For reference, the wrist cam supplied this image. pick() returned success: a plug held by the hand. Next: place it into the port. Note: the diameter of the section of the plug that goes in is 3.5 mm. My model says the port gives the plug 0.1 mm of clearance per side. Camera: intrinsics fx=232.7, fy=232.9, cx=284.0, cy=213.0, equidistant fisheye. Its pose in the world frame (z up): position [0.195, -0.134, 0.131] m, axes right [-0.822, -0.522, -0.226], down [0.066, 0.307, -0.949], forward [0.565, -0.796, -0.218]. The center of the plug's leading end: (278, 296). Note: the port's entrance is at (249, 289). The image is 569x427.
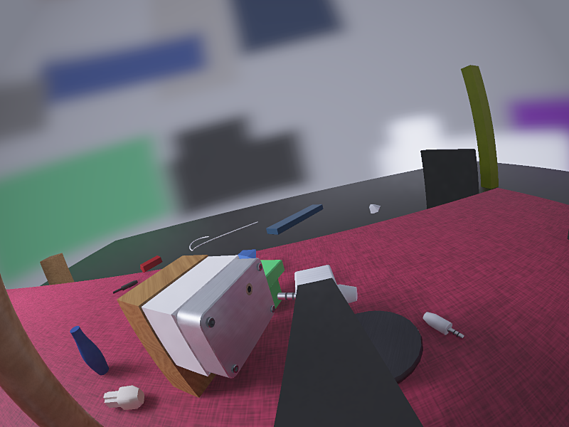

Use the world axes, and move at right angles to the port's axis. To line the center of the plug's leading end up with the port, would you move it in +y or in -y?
-y
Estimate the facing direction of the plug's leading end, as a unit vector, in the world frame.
[0.97, 0.22, 0.00]
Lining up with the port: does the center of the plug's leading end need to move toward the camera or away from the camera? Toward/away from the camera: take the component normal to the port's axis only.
Away
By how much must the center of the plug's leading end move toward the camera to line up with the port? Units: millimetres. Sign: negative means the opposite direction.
-8.8
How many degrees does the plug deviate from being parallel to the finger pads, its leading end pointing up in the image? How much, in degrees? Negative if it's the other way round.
0
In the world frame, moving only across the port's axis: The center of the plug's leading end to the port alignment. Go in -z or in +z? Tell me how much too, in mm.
-z, 2.3 mm
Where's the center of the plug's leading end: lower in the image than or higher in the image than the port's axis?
Lower
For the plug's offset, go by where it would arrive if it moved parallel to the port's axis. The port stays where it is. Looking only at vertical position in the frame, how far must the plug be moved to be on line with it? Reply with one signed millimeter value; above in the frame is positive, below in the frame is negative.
+3.4 mm
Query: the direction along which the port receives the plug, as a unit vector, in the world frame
[0.97, 0.22, 0.00]
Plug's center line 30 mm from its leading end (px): (340, 294)
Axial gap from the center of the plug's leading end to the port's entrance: 21.7 mm
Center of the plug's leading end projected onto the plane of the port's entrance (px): (240, 295)
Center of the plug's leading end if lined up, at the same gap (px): (285, 289)
